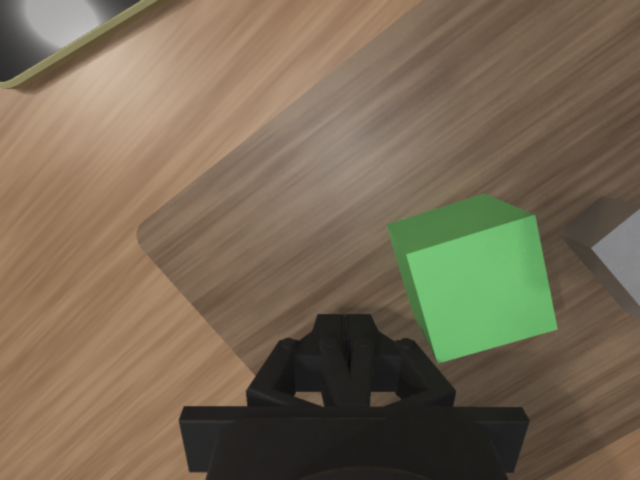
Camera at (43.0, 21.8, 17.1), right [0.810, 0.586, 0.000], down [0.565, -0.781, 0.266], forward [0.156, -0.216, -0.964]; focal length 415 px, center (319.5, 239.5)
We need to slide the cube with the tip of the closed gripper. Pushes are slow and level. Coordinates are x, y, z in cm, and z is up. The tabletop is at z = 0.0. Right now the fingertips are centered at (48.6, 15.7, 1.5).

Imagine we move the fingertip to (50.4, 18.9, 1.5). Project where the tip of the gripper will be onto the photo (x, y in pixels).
(427, 295)

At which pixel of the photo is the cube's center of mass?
(462, 271)

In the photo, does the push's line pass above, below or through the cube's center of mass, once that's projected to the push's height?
Below it

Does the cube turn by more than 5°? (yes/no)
yes

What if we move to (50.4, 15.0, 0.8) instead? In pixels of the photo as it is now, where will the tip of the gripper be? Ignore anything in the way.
(366, 357)

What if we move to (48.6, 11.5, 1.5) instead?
(286, 400)

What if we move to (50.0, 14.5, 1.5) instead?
(353, 368)

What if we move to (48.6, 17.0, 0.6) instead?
(361, 298)

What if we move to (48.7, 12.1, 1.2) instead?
(295, 388)
